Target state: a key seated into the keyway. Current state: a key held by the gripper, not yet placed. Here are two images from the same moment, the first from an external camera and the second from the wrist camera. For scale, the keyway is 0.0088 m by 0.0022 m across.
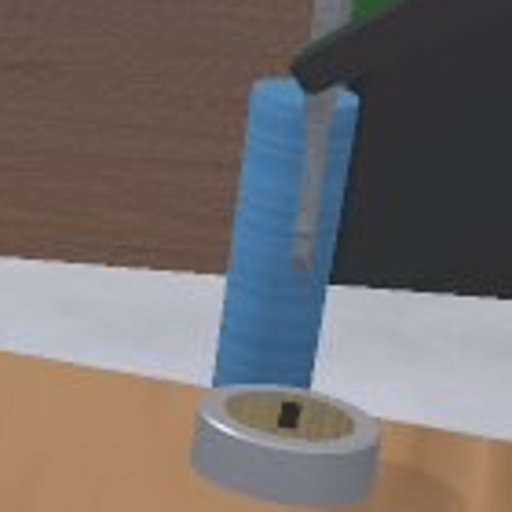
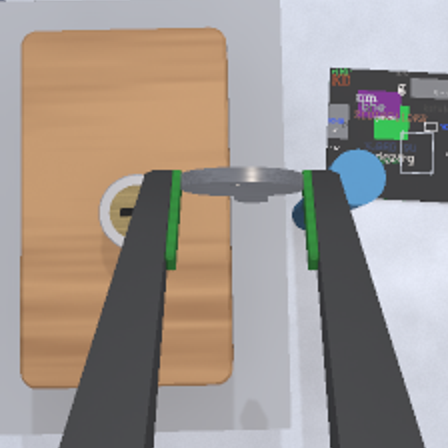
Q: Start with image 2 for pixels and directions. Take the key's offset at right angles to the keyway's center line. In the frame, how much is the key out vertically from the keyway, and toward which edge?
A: 3 mm, toward the top edge
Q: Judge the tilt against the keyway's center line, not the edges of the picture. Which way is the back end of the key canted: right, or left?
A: It's canted left.
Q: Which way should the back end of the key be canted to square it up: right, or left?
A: It should be canted right.
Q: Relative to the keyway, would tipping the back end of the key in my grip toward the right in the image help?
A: Yes
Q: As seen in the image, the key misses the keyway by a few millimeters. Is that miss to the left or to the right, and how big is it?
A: To the right, 30 mm
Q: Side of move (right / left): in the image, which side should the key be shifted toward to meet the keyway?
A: Left
